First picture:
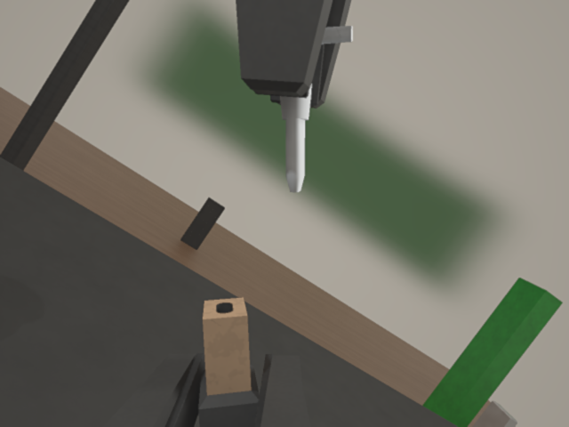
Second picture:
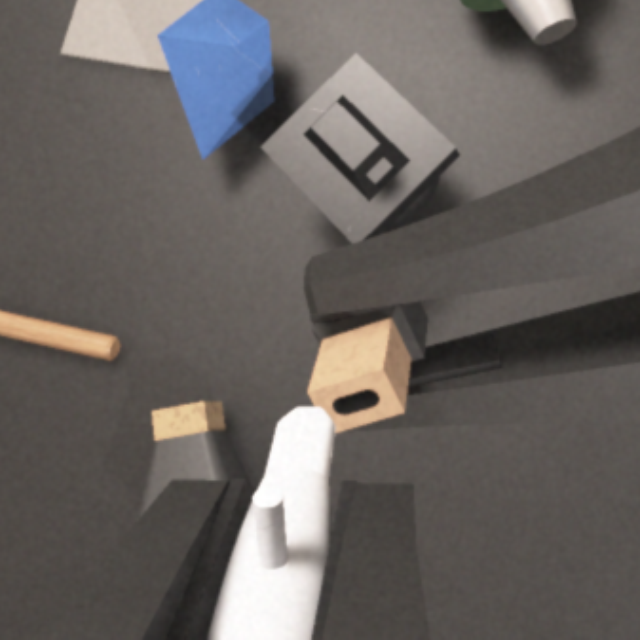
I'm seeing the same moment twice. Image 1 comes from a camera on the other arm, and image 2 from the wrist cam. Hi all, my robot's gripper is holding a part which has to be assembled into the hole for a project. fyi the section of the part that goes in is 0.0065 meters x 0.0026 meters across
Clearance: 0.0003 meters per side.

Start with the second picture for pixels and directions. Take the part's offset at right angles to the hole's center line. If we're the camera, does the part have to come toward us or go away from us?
away from us
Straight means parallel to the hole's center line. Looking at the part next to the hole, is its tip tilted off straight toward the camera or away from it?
Its tip is tilted off away from the camera.
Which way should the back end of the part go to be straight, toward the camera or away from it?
Away from the camera, by 4°.
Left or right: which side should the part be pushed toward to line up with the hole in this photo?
right
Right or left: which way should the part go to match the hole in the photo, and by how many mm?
Right, 5.4 mm
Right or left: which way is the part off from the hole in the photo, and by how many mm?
Left, 5.4 mm
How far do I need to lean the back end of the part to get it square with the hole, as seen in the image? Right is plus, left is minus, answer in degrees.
-3°
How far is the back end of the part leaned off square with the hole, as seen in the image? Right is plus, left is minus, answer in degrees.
3°
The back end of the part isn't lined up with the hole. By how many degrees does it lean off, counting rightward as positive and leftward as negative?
+3°
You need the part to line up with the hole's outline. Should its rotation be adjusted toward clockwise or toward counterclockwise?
It should be adjusted toward counterclockwise.
